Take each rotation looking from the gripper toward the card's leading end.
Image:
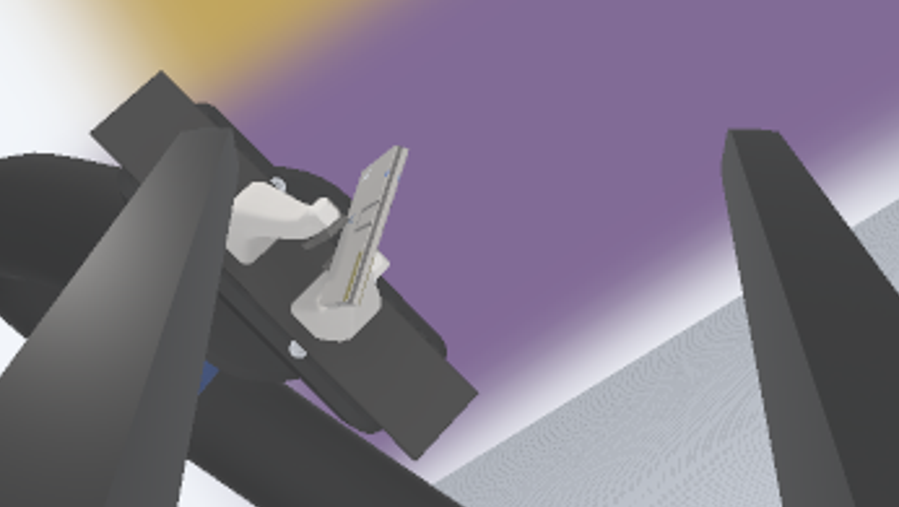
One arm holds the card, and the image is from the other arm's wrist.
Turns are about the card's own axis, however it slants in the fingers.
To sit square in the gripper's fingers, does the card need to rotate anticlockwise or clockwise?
Anticlockwise
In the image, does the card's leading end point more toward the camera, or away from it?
Toward
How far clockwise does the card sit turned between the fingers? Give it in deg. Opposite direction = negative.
27
